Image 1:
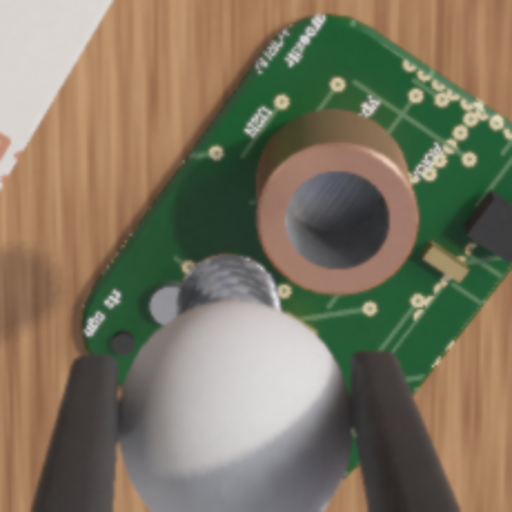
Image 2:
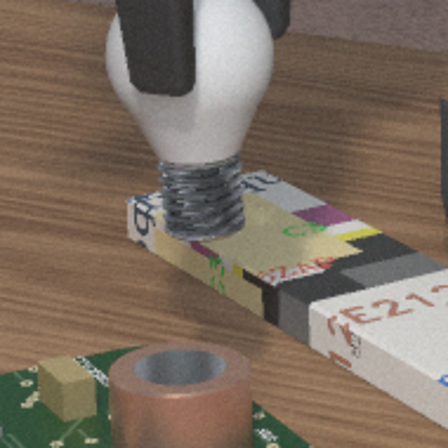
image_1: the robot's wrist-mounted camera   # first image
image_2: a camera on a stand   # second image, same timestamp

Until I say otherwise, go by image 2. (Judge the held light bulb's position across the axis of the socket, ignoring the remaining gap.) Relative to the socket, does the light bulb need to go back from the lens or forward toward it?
Forward toward the lens, 13.1 mm.
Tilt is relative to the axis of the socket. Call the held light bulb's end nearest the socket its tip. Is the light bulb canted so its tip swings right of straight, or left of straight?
Right
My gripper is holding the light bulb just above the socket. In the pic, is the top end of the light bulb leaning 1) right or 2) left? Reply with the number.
2
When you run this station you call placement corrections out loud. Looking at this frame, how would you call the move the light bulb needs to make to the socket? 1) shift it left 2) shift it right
1
